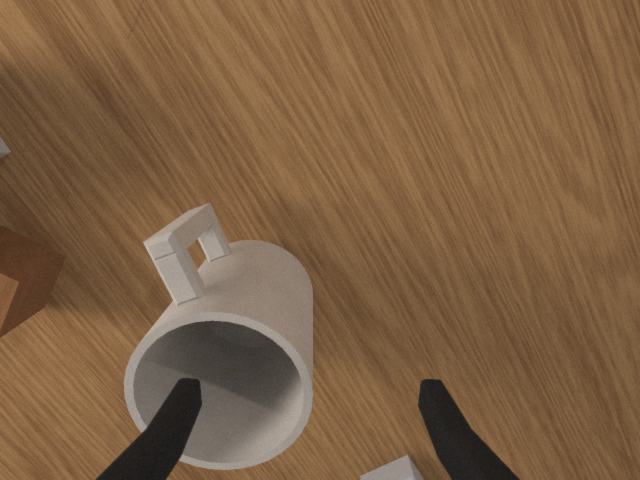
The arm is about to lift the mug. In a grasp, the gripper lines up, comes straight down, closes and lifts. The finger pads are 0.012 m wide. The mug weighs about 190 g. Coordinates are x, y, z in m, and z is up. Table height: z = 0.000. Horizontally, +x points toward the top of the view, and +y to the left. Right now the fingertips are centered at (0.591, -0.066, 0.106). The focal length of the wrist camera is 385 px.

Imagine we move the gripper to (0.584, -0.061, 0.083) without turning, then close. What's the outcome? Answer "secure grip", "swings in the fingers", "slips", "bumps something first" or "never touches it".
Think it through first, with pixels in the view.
Open fingertips: (206, 370) and (389, 371)
Their height above the table: 0.083 m
Way in: clear.
The fingers overlap it by 0.006 m from their tips.
Width at the pads: 0.005 m
Once gripped, the pads press on it about 5° from head-on.
Weight: about 190 g
Center of mass: (237, 318), 0.035 m horizontally from the middle of where it's gripped
The pads can hold that.
Answer: secure grip
